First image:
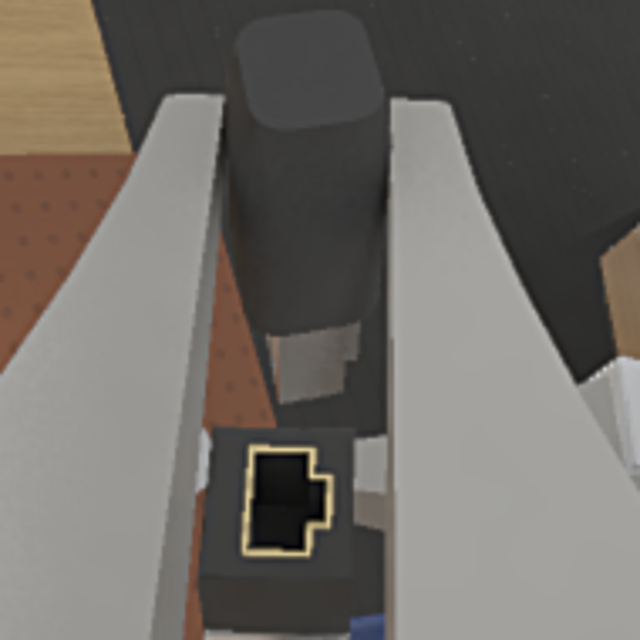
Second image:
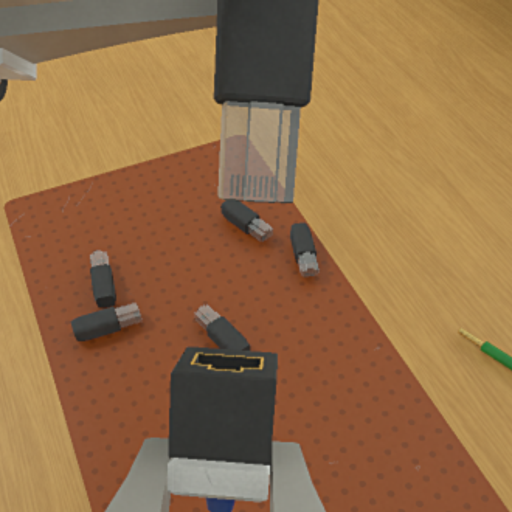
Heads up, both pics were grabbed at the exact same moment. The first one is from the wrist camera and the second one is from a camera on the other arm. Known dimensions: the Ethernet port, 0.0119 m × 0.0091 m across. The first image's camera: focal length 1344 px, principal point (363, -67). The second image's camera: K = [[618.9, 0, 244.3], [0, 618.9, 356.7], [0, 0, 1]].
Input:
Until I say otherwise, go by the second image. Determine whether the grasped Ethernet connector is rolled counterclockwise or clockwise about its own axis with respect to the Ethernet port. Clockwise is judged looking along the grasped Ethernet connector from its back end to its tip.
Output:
counterclockwise

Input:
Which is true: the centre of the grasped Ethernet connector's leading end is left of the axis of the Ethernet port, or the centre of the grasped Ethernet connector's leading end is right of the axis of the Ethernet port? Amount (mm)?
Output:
right, 3.0 mm

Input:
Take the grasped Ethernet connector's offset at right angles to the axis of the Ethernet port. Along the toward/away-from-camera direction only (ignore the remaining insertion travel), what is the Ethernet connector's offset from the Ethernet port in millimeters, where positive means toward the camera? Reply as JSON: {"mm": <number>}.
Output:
{"mm": 2.6}

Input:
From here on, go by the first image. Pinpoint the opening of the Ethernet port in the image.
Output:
(279, 500)

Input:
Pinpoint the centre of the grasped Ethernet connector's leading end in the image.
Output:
(300, 348)

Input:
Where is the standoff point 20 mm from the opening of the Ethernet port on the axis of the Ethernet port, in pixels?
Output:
(276, 417)

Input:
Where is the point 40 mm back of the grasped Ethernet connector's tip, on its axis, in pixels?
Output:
(307, 102)

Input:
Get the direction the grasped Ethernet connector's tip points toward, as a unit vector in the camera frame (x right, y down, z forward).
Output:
[-0.05, 0.73, 0.68]

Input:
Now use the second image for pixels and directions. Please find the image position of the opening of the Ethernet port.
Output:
(228, 361)

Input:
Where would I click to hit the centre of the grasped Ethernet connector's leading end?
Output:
(254, 200)

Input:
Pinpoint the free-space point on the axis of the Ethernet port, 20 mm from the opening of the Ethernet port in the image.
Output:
(234, 251)

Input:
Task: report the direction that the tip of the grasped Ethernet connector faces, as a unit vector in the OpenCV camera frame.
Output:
[-0.06, 0.96, 0.28]

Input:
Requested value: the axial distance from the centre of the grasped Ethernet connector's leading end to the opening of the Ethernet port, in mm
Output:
28.9 mm

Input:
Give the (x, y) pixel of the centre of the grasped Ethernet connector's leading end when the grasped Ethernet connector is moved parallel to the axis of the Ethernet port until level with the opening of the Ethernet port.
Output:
(244, 366)

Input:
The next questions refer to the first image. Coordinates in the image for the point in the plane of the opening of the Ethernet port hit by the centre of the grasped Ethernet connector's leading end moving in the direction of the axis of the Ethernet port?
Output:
(301, 474)

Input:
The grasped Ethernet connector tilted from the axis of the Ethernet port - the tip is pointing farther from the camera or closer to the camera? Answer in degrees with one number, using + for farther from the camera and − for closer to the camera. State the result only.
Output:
0
